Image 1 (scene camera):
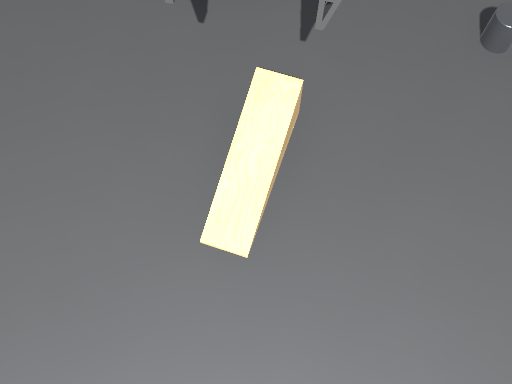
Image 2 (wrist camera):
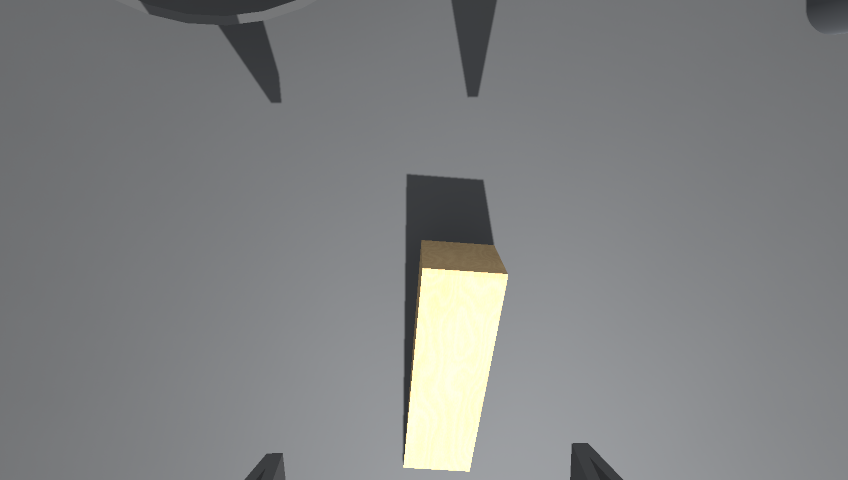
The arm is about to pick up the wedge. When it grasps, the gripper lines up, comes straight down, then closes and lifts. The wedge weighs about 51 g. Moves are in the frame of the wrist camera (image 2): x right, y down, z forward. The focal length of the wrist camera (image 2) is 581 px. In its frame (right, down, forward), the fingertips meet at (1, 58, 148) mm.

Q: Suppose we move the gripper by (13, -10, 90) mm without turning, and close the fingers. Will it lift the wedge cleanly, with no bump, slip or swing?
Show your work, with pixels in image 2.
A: Open fingertips: (368, 360) and (546, 354)
Their height above the table: 34 mm
Way in: clear.
Between the pads: nothing. They close 4 mm short of it.
Answer: No

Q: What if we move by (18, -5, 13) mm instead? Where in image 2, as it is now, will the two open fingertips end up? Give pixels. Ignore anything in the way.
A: (361, 435) and (624, 426)

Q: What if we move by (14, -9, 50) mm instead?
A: (361, 385) and (575, 378)

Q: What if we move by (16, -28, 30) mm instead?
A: (360, 341) and (598, 333)

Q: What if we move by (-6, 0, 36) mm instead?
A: (293, 425) and (523, 418)

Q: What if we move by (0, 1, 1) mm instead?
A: (285, 474) and (569, 464)

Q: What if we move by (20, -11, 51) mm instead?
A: (377, 380) and (590, 373)

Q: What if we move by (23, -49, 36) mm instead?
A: (384, 272) and (613, 265)
